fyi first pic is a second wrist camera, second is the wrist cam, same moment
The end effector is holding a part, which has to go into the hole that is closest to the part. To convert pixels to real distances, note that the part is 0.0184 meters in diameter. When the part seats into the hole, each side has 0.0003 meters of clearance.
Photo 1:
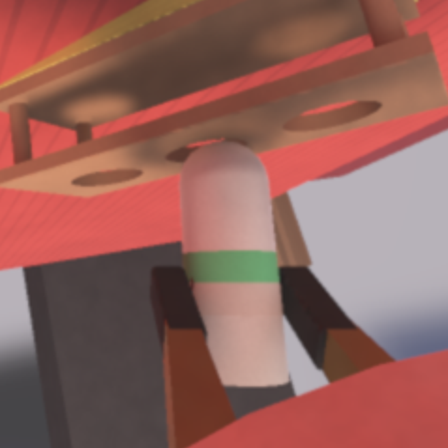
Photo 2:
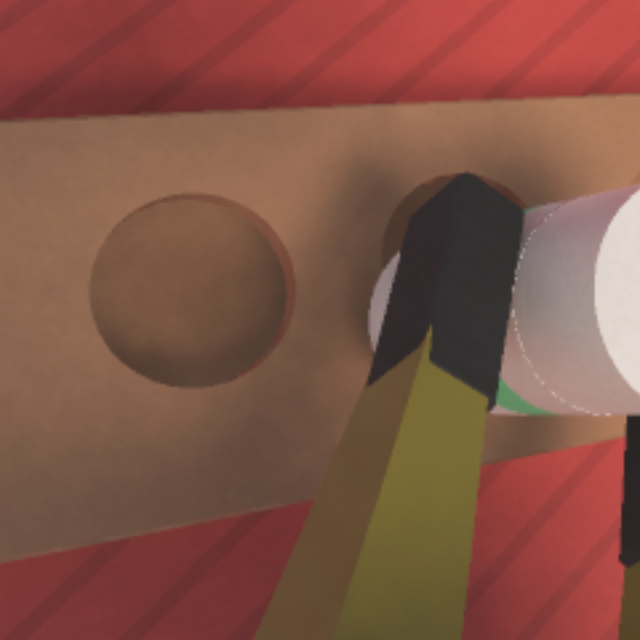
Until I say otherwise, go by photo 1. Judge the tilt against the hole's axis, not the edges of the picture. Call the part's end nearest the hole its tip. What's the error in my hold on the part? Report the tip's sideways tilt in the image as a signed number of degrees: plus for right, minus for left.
7°
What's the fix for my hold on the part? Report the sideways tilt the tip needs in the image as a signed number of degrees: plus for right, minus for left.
-7°
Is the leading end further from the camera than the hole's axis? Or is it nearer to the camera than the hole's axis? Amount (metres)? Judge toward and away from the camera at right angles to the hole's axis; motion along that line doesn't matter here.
nearer, 0.0081 m
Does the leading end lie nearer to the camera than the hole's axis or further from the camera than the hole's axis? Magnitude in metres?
nearer, 0.0081 m
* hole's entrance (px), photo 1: [205, 151]
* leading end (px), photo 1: [219, 142]
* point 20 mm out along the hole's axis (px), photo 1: [223, 237]
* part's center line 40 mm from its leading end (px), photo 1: [235, 340]
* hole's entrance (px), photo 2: [467, 259]
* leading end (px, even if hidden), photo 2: [423, 324]
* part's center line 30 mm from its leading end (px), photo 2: [577, 306]
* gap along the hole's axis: 0.0006 m
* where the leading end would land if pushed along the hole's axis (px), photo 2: [421, 324]
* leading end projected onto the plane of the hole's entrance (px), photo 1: [219, 140]
